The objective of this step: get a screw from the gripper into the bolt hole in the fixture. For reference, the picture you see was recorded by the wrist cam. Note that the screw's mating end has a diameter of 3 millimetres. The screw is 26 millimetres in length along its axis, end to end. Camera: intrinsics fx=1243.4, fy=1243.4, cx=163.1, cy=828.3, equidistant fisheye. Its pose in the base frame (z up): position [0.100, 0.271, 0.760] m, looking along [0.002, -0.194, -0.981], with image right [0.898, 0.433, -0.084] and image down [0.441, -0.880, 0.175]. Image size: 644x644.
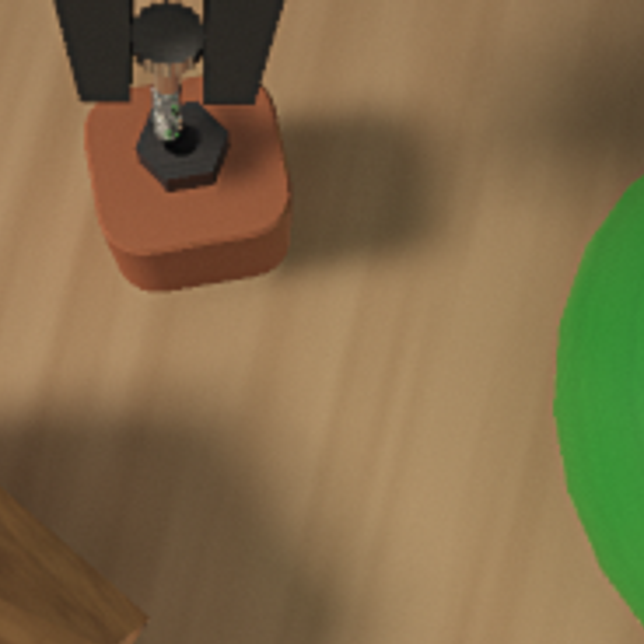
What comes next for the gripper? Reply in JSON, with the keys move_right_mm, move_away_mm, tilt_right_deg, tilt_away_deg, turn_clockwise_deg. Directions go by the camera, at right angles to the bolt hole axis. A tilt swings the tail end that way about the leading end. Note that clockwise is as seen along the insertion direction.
{"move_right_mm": 1.4, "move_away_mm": -1.0, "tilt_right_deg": -5, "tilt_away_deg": 1, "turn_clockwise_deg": 0}
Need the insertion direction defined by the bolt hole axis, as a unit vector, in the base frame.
[0.00, 0.00, -1.00]
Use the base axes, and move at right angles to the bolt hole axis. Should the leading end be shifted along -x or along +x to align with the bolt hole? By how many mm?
+x, 2 mm
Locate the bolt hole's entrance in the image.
(181, 139)
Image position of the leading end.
(166, 128)
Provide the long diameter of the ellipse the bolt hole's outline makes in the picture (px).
35 px
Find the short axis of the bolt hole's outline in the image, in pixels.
31 px
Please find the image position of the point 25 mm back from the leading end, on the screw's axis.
(167, 35)
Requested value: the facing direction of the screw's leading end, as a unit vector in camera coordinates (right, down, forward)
[0.00, -0.18, 0.98]
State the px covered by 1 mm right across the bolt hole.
8.8
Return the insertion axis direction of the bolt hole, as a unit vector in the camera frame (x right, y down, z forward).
[0.08, -0.18, 0.98]
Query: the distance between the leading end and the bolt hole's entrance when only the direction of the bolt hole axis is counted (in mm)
2 mm
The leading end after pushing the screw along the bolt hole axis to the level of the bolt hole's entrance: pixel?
(167, 134)
